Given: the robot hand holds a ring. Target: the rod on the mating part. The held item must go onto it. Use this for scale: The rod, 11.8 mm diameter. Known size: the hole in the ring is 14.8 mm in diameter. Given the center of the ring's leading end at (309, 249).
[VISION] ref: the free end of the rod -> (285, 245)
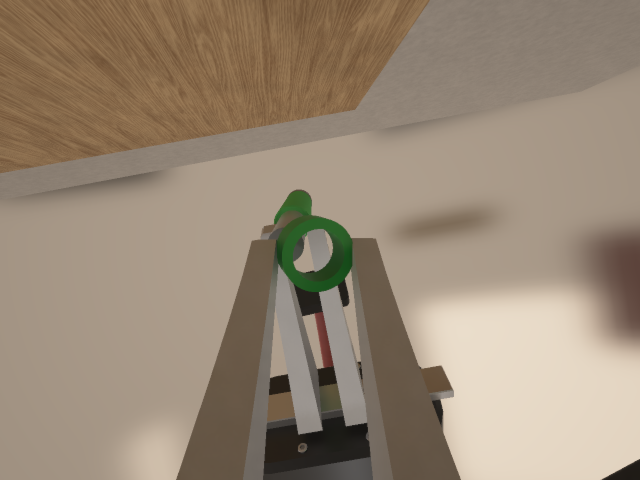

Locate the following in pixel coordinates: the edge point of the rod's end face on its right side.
(304, 245)
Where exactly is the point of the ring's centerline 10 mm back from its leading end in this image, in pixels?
(318, 255)
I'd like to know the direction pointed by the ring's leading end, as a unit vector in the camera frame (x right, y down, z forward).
[-0.28, -0.15, 0.95]
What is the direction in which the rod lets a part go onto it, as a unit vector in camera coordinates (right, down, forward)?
[-0.02, -0.22, 0.98]
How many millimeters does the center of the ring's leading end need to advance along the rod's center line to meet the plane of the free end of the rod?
Hard to tell when looking along the axis: about 0 to 12 mm. A side view would settle it.
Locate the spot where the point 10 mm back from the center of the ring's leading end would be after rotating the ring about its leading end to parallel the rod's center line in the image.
(309, 257)
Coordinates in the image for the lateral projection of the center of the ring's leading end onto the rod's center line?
(284, 249)
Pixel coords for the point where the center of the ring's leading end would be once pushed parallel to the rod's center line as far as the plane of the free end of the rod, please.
(309, 244)
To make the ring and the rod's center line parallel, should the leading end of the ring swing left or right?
Right
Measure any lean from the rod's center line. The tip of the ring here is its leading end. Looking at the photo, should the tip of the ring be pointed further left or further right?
It should be pointed further right.
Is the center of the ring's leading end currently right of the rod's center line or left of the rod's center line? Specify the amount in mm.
Right, 7.7 mm
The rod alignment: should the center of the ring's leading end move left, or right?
Left
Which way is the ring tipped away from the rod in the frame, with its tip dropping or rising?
dropping
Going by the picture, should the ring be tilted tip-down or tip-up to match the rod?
tip-up
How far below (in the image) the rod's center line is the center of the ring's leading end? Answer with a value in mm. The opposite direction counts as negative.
-0.1
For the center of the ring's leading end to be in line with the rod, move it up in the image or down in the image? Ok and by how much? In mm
Down, 0.1 mm
